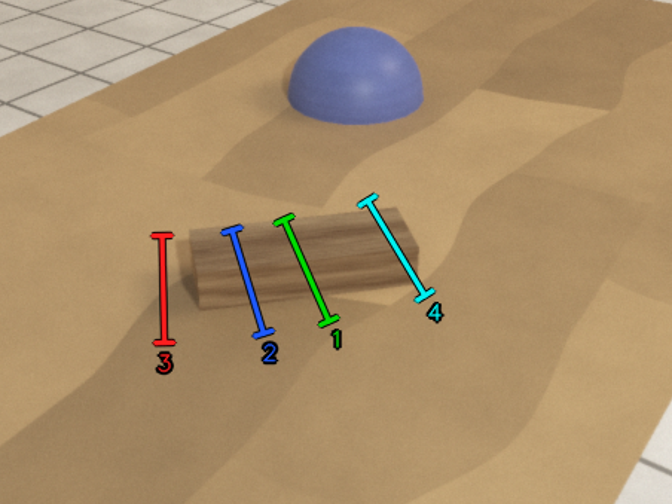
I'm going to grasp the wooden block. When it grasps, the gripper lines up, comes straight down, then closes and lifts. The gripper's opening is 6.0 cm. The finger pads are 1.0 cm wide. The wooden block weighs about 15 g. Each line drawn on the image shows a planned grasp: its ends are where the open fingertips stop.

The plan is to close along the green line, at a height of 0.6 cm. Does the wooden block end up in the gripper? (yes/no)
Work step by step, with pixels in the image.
Open fingertips: (284, 219) and (328, 321)
Way in: clear.
The fingers overlap it by 0.8 cm from their tips.
Width at the pads: 2.5 cm
Once gripped, the pads press on it head-on.
Weight: about 15 g
Center of mass: (302, 257), 0.0 cm horizontally from the middle of where it's gripped
The pads can hold that.
Answer: yes
